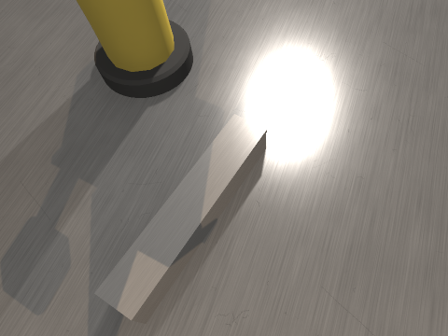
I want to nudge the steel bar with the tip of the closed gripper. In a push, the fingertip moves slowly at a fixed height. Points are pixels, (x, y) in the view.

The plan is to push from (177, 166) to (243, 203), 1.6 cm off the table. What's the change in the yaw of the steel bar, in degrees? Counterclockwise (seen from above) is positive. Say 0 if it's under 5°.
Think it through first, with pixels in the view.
In the view, it goes mostly right.
The center of mass is at (194, 209).
The push's line passes above the center of mass.
Pushing right, above the center of mass, turns it clockwise.
Answer: -34
